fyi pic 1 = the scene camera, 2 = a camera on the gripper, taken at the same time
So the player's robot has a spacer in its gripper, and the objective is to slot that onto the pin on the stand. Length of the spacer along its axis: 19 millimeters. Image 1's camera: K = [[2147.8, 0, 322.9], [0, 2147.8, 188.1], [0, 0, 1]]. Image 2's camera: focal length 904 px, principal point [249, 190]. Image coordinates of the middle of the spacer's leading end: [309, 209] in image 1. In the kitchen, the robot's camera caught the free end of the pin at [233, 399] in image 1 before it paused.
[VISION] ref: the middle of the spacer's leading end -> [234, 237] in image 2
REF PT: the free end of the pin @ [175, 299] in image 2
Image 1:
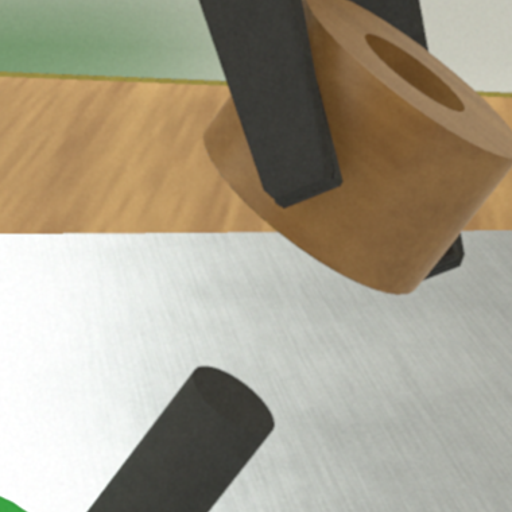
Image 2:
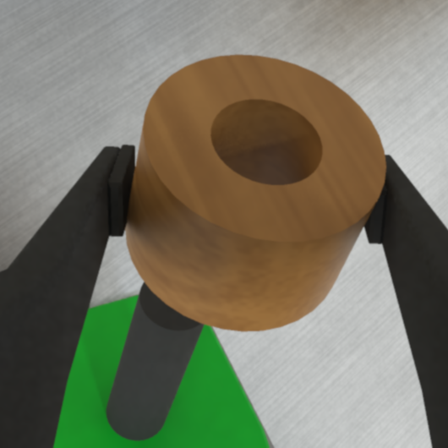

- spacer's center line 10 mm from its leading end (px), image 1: [363, 139]
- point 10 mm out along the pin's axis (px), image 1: [284, 334]
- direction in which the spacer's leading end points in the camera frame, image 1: [-0.59, 0.77, 0.26]
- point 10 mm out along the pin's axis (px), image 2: [188, 262]
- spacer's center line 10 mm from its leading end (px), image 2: [250, 190]
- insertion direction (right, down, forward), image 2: [-0.25, 0.63, 0.73]
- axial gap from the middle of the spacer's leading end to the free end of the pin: 24 mm
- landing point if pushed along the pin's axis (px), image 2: [197, 329]
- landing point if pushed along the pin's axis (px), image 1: [189, 368]
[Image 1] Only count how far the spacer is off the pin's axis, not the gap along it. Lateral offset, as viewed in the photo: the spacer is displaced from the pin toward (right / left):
Left
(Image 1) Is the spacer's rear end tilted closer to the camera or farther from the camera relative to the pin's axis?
farther
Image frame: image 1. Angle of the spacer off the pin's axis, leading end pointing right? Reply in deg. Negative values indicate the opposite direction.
0
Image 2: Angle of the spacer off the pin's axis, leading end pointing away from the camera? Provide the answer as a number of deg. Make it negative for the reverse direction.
2
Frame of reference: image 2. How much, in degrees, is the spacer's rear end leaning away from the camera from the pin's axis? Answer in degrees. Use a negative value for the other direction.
-2
